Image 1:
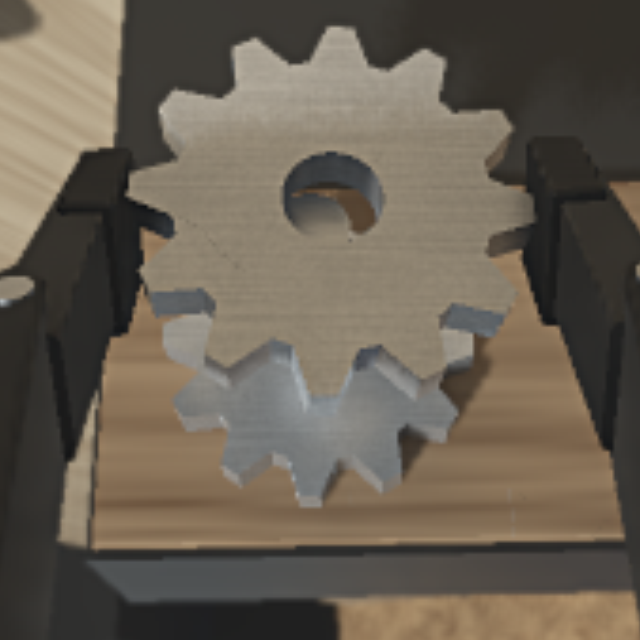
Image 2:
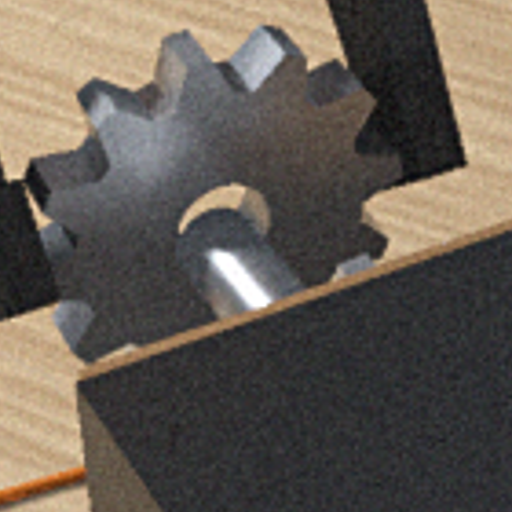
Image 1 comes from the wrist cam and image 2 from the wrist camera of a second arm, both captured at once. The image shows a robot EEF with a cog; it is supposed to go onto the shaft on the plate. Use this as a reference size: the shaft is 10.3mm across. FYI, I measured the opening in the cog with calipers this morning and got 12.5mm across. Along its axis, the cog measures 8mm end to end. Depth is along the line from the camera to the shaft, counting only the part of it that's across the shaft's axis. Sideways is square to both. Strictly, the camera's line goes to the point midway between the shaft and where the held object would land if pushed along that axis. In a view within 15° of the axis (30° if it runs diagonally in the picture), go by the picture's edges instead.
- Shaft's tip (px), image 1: (310, 229)
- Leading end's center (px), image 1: (329, 225)
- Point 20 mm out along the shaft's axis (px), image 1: (306, 155)
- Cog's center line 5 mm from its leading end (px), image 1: (331, 208)
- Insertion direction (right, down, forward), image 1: [0.03, 0.46, 0.89]
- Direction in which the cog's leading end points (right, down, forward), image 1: [-0.03, 0.46, 0.89]
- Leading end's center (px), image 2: (224, 227)
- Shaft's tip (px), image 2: (212, 242)
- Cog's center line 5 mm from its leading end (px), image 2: (209, 207)
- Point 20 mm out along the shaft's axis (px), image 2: (148, 164)
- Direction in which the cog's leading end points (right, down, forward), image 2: [0.41, 0.50, -0.76]
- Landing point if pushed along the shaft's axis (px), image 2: (230, 234)
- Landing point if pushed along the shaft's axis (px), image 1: (329, 230)
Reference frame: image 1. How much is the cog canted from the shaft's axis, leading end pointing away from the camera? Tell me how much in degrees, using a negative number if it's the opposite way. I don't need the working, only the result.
0
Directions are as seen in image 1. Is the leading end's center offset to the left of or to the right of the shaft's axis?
Right
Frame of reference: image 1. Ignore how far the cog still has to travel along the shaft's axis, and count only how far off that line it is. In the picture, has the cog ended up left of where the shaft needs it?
No
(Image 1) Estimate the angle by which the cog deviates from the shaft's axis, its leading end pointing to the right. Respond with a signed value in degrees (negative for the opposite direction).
-4
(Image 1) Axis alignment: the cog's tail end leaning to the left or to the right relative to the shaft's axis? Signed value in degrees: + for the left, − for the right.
-4
